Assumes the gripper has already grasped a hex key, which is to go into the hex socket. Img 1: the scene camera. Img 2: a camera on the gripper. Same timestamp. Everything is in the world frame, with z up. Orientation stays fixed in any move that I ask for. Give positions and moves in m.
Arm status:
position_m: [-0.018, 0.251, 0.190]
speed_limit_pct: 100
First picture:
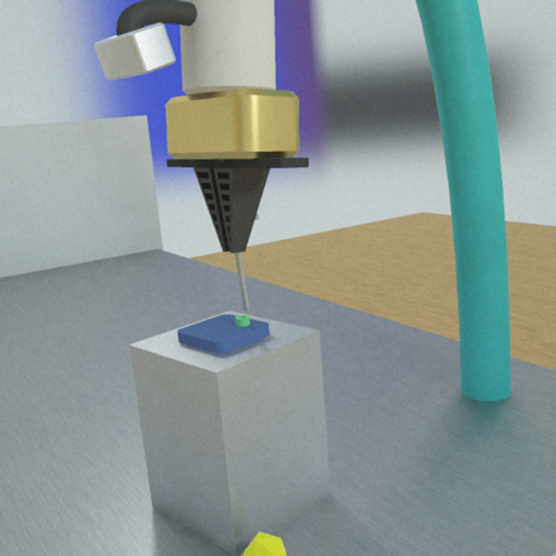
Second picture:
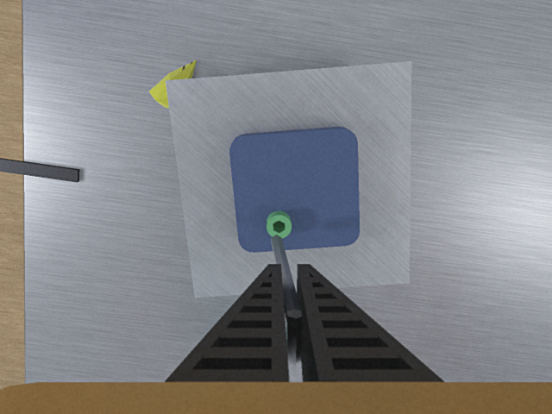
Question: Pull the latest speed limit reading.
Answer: 100%
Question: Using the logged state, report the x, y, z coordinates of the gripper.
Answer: [-0.018, 0.251, 0.190]
